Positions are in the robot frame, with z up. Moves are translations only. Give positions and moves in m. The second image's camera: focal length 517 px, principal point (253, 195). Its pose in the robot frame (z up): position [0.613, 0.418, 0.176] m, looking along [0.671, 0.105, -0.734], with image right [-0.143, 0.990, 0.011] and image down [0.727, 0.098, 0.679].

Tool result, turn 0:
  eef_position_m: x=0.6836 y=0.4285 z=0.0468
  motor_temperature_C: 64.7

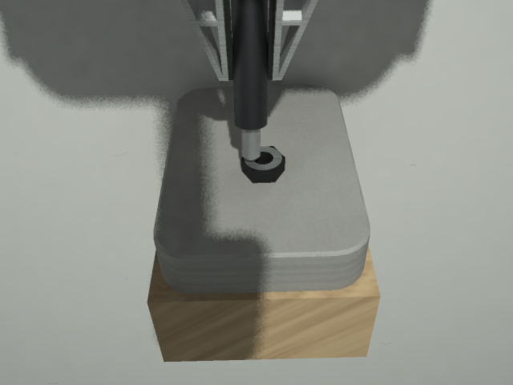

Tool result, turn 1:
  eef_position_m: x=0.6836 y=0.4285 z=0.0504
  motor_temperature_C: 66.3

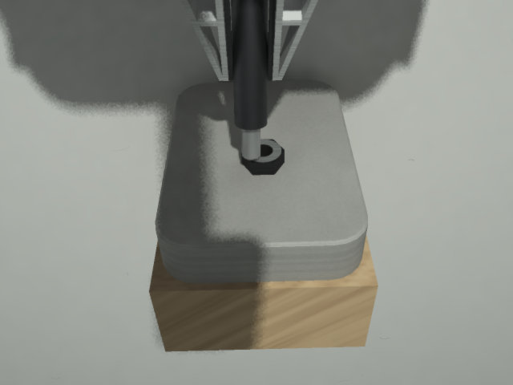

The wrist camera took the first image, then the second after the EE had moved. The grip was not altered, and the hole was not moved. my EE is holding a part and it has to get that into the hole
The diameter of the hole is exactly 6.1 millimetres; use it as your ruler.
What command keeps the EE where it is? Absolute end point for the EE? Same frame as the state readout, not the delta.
x=0.6836 y=0.4285 z=0.0504
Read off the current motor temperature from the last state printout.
66.3 C
